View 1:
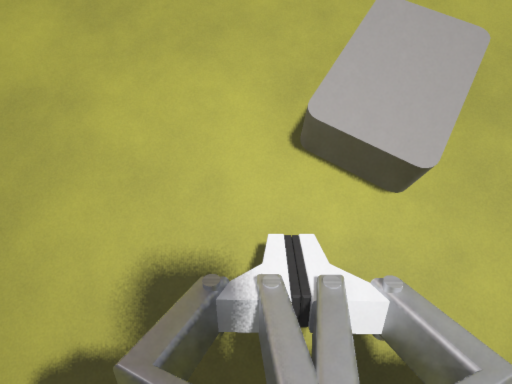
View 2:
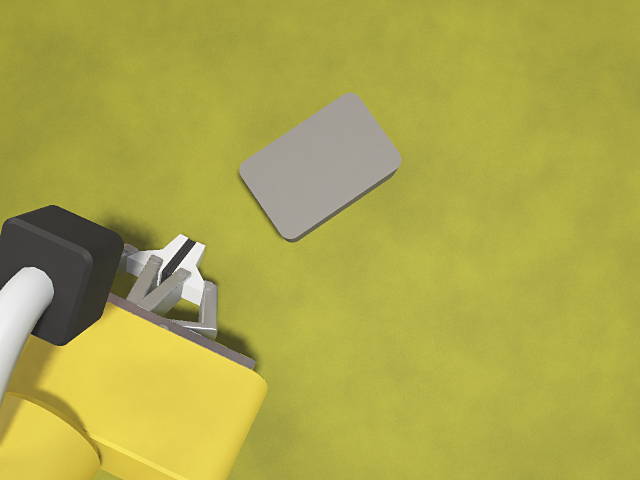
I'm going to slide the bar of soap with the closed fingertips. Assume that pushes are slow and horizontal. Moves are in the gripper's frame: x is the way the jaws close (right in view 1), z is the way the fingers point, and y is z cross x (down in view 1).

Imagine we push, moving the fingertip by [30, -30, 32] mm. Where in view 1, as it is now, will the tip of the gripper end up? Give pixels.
[360, 139]

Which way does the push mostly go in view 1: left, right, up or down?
up

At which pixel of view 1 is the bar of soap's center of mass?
[391, 89]

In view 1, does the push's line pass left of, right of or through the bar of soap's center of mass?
Through it

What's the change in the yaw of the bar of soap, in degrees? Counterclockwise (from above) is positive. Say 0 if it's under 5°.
0

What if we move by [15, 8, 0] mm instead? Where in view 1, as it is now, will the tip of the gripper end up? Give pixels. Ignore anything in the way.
[331, 266]

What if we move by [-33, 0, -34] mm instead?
[167, 331]
